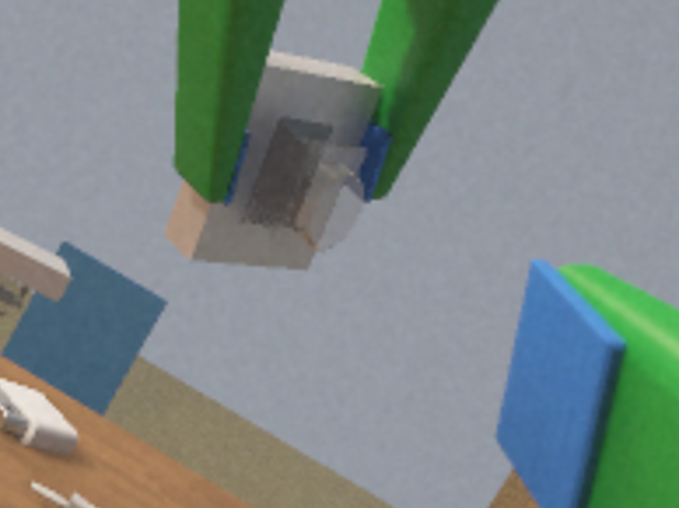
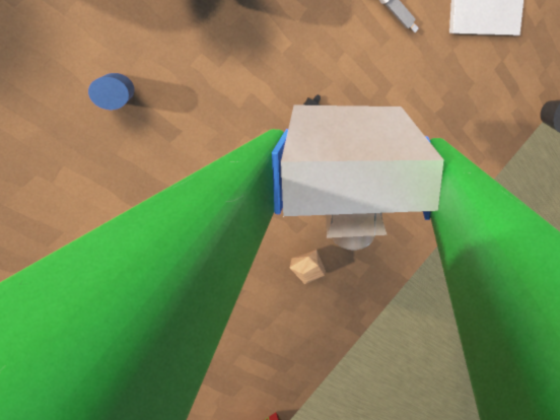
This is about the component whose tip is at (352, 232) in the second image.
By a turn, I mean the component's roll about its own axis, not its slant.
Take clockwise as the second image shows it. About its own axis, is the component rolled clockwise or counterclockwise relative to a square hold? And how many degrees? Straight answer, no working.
7° counterclockwise
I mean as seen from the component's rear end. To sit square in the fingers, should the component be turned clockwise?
yes
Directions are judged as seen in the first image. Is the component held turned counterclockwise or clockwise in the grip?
clockwise
